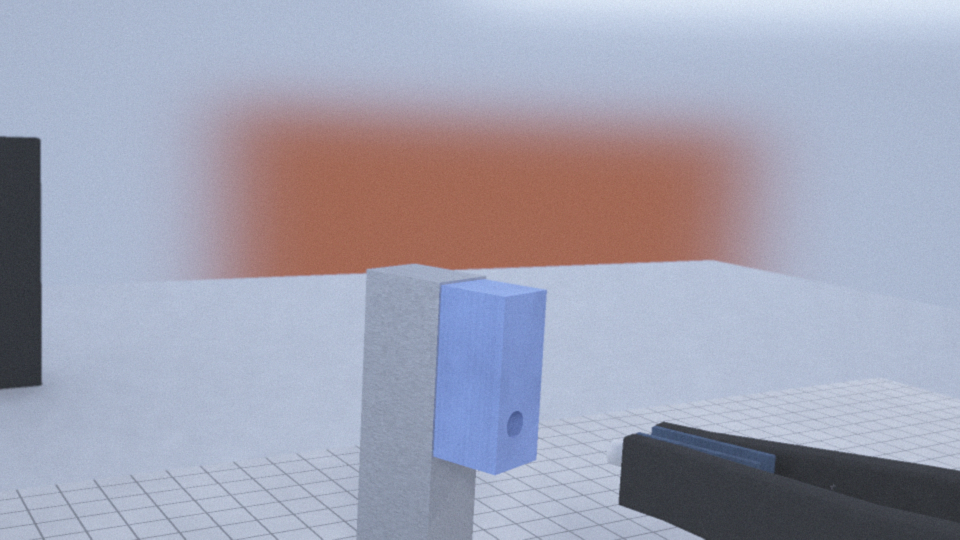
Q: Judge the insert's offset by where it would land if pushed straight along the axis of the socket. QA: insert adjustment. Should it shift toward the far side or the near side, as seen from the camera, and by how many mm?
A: Far side, 1.1 mm
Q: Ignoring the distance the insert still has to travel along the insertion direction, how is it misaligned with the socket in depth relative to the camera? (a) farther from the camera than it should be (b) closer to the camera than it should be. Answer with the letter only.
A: b
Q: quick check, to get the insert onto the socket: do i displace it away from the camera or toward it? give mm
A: away from the camera, 1.1 mm
